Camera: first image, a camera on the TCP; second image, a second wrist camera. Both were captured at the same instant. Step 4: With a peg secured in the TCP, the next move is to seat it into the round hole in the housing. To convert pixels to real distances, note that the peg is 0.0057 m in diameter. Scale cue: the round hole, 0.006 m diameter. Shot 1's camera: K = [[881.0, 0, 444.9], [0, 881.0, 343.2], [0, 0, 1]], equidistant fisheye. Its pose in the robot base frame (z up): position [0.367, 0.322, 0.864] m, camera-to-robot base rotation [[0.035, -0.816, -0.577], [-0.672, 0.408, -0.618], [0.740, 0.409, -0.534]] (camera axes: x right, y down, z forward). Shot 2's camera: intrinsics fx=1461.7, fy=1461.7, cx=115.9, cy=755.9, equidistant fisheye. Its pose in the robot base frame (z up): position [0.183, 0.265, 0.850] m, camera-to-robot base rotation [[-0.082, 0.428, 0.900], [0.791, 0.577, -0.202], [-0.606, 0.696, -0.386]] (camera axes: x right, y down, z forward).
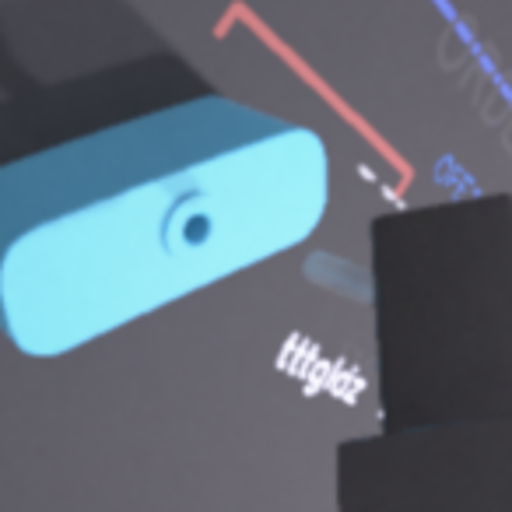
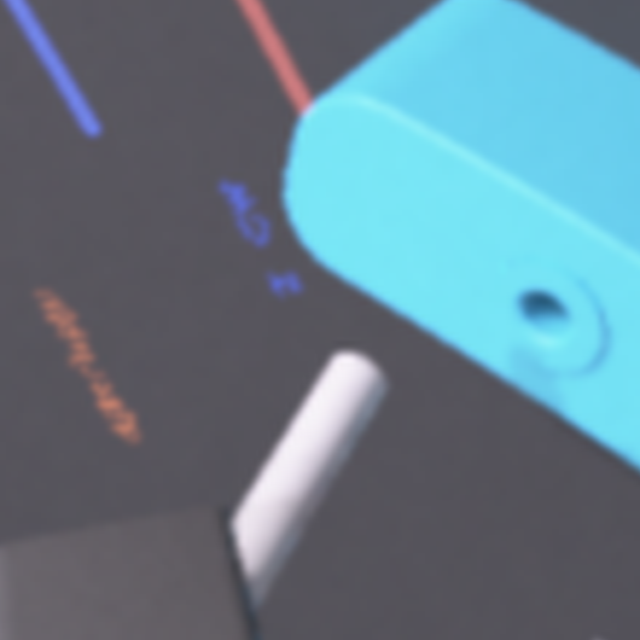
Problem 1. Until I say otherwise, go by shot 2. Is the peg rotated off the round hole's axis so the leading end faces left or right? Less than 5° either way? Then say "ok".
left
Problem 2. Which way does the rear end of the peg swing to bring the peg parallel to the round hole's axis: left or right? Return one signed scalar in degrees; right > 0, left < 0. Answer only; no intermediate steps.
-10
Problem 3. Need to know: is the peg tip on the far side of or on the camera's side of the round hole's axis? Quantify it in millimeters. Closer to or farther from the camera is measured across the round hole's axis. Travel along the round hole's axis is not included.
0.3 mm to the camera's side
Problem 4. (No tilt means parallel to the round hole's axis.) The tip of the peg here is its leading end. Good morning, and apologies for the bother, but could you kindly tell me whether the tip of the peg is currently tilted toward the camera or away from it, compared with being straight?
Toward
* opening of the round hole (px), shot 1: (197, 229)
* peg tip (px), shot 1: (316, 266)
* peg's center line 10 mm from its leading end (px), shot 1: (348, 279)
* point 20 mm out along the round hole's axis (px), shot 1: (260, 266)
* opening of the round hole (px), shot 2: (544, 317)
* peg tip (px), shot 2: (359, 374)
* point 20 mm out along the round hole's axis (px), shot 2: (454, 424)
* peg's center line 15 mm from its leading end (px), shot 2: (286, 495)
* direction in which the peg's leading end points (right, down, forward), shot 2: [0.51, -0.83, 0.21]
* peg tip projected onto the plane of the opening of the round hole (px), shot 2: (474, 252)
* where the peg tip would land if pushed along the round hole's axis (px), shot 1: (238, 224)
